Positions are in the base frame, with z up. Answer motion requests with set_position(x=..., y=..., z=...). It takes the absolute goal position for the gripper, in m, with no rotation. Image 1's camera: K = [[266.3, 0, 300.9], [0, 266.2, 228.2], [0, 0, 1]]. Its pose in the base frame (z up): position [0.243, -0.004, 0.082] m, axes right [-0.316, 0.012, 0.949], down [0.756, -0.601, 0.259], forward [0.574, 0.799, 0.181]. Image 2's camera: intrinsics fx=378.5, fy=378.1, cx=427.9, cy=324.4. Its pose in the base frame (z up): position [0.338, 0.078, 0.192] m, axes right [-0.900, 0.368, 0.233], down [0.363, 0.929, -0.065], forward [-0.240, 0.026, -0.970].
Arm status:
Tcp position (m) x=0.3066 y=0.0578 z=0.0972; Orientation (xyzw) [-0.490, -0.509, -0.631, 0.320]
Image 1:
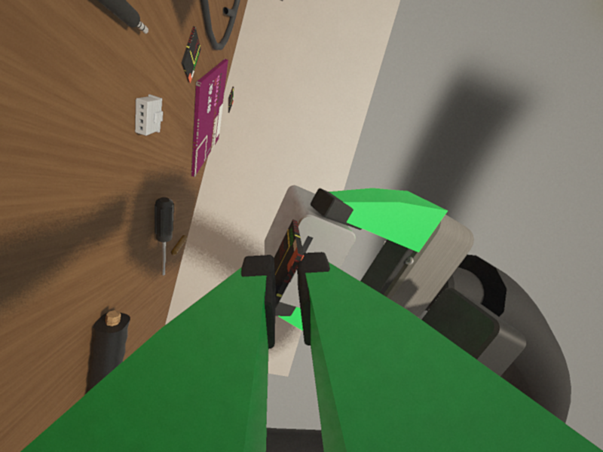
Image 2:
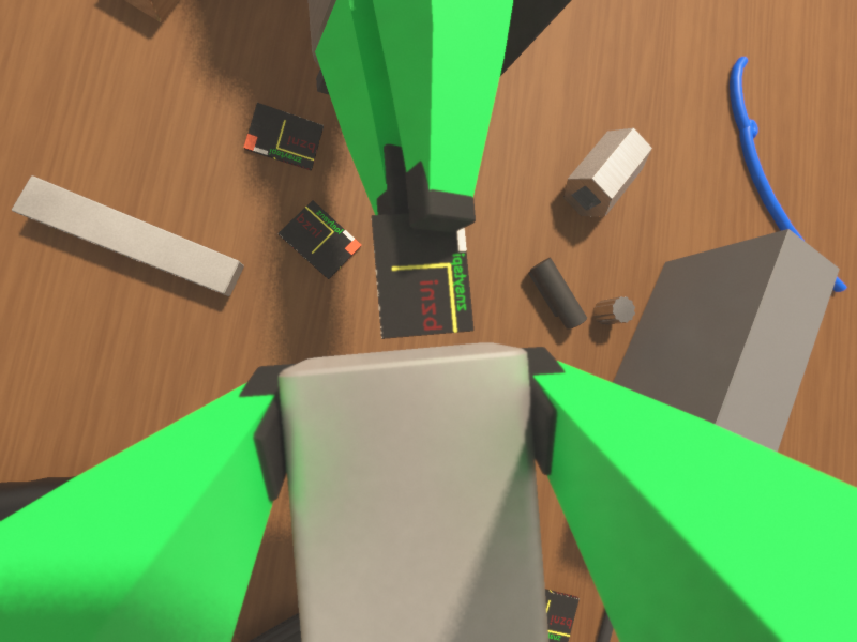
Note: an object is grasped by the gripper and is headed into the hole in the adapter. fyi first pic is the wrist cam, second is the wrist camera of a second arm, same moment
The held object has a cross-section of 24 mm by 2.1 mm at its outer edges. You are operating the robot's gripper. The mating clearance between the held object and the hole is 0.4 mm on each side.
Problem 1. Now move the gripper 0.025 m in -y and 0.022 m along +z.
set_position(x=0.3066, y=0.0328, z=0.1192)

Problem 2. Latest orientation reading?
[-0.490, -0.509, -0.631, 0.320]

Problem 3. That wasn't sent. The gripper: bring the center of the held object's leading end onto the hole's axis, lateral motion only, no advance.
set_position(x=0.3135, y=0.0564, z=0.1070)
